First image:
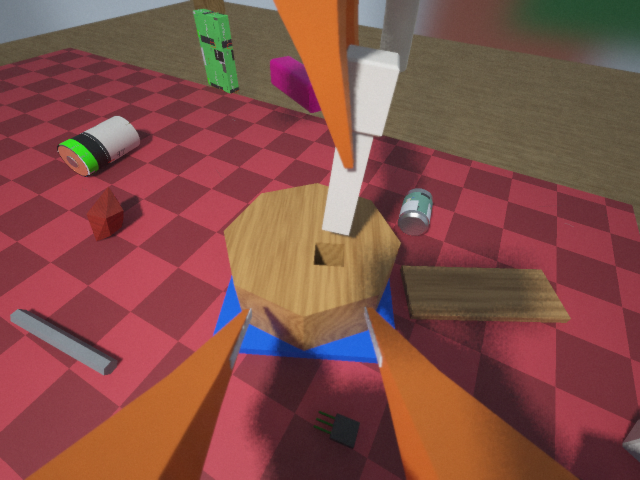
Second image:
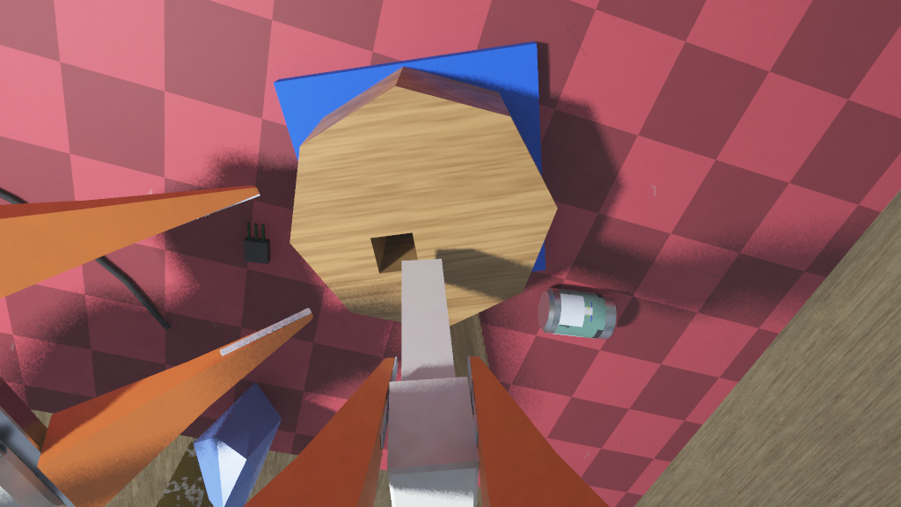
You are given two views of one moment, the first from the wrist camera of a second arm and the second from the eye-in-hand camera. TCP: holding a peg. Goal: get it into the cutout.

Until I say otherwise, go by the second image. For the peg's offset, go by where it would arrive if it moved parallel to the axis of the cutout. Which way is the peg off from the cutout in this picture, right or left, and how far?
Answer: Right, 11.4 mm
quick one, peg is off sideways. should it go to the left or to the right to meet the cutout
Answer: to the left
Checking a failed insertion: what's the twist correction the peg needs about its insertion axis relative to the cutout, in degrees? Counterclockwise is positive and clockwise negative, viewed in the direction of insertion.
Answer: 8°
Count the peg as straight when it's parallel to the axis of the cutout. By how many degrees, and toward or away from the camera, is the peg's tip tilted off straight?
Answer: 4 degrees, toward the camera.
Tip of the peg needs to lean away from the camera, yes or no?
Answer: Yes
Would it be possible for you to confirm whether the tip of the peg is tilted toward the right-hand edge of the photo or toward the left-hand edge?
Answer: It is tilted toward the left-hand edge.
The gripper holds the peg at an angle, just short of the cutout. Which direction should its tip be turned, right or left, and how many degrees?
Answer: Right, 4 degrees
